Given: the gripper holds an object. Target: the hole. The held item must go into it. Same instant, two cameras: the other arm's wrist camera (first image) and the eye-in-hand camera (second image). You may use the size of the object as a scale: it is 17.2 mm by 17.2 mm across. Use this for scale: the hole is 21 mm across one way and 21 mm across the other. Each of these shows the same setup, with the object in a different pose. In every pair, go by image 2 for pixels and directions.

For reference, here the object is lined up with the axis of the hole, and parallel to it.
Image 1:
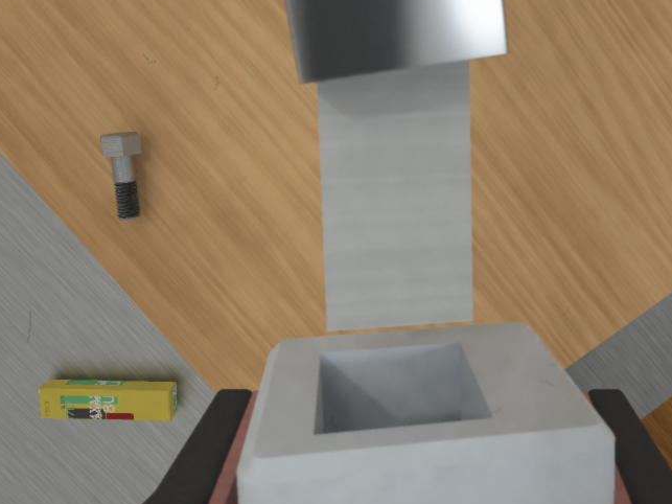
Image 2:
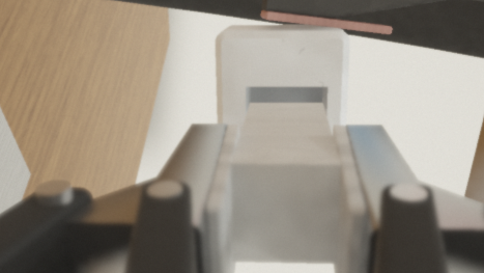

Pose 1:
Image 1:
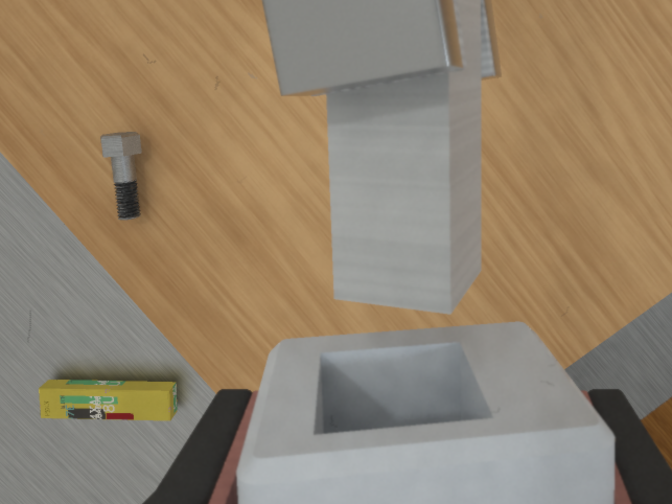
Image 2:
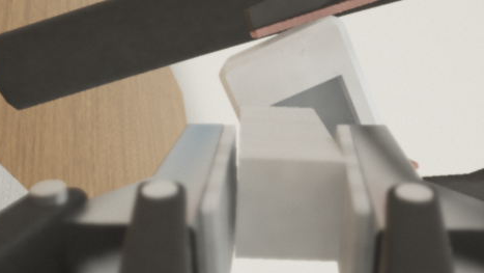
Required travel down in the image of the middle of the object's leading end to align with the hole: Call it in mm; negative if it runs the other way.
-1

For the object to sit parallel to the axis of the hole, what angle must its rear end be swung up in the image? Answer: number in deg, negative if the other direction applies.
-1

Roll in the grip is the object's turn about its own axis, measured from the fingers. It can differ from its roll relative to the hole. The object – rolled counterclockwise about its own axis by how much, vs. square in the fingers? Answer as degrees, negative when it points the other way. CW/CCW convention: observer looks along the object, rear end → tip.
-3

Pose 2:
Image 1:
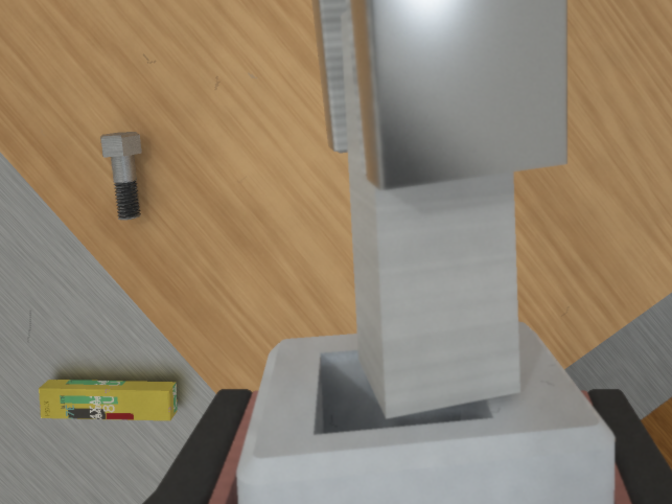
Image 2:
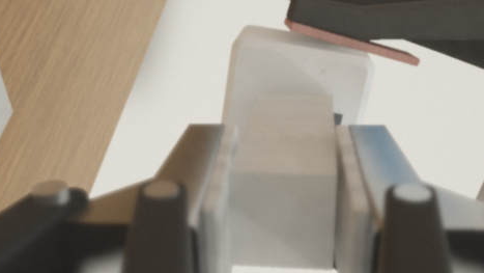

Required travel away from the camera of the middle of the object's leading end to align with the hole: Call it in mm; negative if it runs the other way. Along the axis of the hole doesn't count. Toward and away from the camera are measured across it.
5

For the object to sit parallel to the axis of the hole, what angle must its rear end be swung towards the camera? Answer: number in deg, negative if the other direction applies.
1

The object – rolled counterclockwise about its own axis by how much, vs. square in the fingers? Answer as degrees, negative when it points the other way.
0

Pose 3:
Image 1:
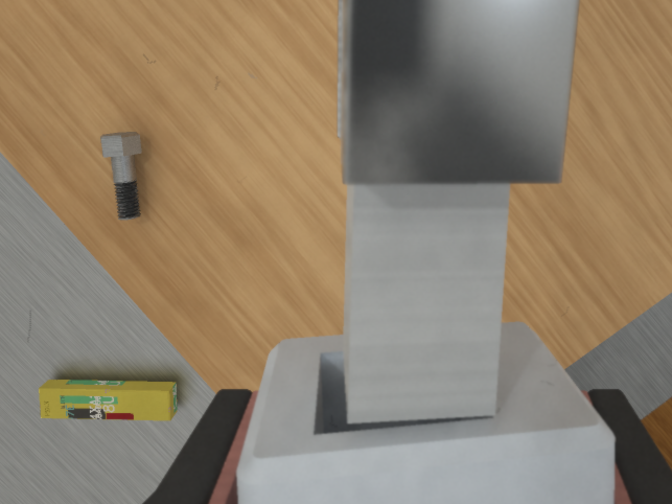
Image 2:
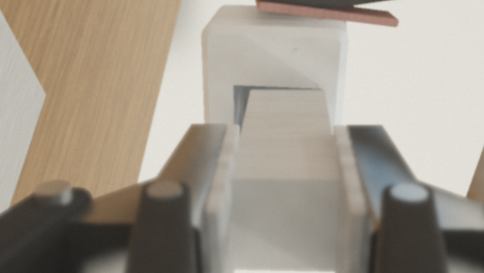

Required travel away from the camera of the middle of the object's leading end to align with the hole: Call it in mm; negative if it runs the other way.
2

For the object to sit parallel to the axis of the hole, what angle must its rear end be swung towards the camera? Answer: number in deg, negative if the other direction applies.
-4

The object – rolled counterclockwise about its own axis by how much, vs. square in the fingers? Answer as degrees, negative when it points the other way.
0

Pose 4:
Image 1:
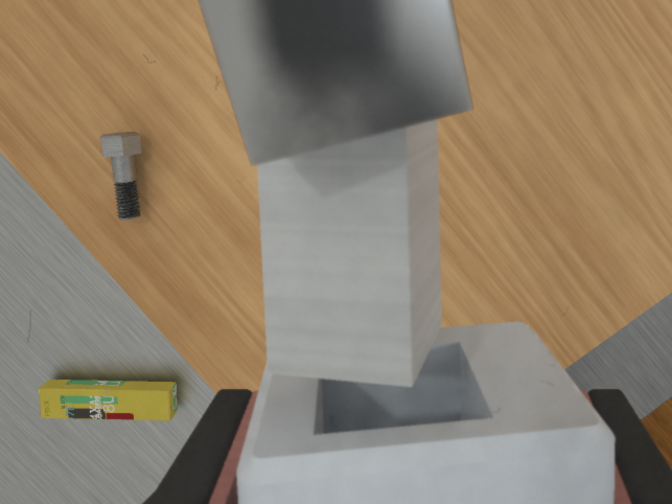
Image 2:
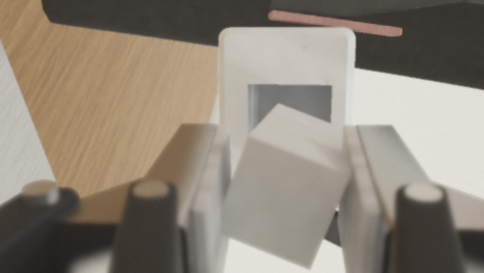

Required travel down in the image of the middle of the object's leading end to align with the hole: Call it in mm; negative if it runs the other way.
-5

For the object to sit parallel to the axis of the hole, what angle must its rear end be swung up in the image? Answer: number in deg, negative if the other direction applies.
0

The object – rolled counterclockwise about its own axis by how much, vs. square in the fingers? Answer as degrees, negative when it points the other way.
-20
